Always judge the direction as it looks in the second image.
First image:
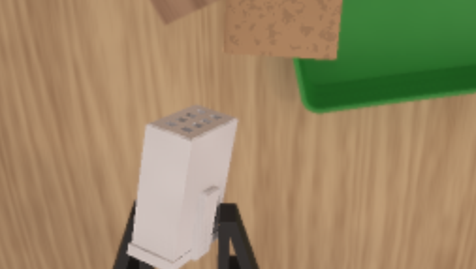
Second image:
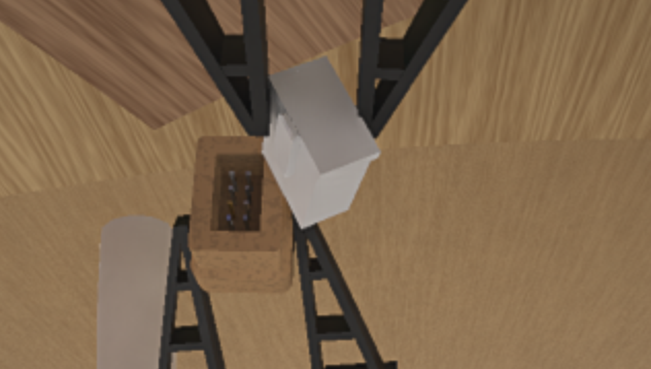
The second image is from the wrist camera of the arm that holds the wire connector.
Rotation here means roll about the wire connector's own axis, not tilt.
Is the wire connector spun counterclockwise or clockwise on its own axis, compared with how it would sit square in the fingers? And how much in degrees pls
28° counterclockwise
